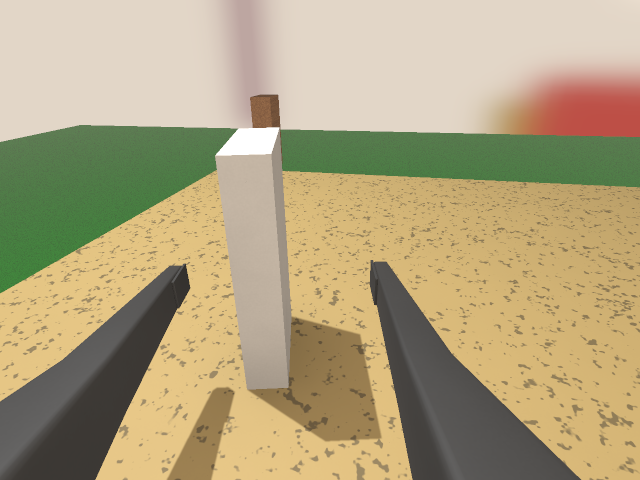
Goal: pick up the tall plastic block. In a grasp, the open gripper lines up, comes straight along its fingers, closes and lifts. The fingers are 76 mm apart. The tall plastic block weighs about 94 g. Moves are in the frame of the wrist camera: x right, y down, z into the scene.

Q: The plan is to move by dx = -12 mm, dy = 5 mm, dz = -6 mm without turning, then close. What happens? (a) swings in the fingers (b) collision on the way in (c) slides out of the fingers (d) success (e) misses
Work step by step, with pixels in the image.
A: Open fingertips: (154, 288) and (343, 284)
Their height above the table: 52 mm
Way in: clear.
The fingers overlap it by 4 mm from their tips.
Width at the pads: 18 mm
Once gripped, the pads press on it head-on.
Weight: about 94 g
Center of mass: (263, 257)
The pads can hold that.
Answer: d
